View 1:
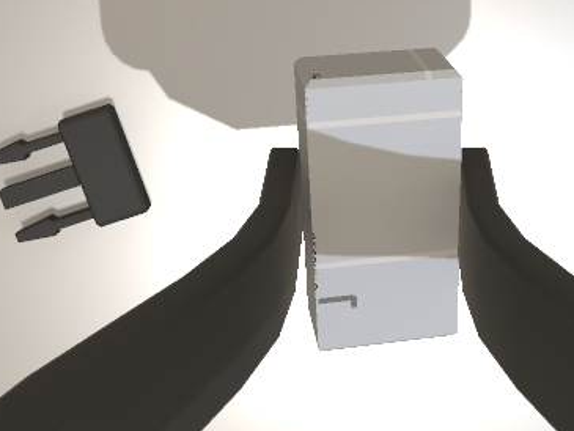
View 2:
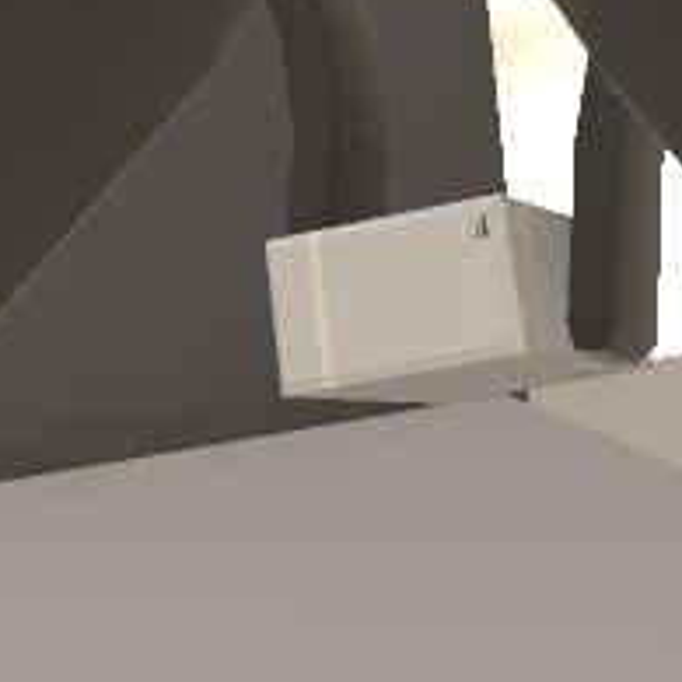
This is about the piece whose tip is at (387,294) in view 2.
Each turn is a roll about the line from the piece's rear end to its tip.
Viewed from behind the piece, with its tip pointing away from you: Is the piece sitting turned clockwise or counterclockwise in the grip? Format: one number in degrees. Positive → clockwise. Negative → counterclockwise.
11
